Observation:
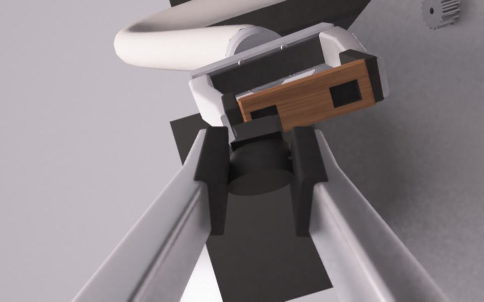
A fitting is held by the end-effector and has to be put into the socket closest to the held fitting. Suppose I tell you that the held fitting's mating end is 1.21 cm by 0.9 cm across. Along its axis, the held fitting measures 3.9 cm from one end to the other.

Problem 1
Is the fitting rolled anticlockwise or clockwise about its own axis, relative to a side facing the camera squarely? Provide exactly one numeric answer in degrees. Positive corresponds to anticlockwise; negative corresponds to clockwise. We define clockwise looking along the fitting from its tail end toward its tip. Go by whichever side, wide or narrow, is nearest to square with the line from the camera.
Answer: +15
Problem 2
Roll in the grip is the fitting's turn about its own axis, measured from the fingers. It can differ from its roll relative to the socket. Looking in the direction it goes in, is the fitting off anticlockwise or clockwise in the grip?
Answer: anticlockwise
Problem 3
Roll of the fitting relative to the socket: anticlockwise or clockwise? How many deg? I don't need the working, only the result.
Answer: clockwise, 3°
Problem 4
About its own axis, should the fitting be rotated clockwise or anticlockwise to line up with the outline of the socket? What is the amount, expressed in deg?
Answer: anticlockwise, 3°
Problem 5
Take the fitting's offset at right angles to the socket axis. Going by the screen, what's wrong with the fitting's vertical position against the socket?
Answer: It's low
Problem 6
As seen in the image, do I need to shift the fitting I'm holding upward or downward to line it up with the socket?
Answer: upward
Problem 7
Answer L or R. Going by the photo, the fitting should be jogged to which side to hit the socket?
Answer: R
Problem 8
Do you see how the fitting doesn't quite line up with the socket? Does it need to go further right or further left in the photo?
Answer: It needs to go further right.
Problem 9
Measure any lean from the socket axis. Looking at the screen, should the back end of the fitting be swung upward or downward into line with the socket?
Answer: upward
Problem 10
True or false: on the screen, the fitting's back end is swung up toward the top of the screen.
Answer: False
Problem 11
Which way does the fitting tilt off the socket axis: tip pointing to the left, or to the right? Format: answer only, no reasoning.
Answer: left
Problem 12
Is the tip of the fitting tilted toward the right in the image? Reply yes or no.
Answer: no
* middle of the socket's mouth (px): (265, 118)
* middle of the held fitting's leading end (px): (259, 127)
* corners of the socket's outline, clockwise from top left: (249, 112), (275, 104), (281, 124), (255, 132)
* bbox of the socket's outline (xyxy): [249, 104, 281, 132]
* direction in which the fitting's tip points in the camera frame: [0.04, -0.53, 0.85]
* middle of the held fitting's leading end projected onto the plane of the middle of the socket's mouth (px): (262, 121)
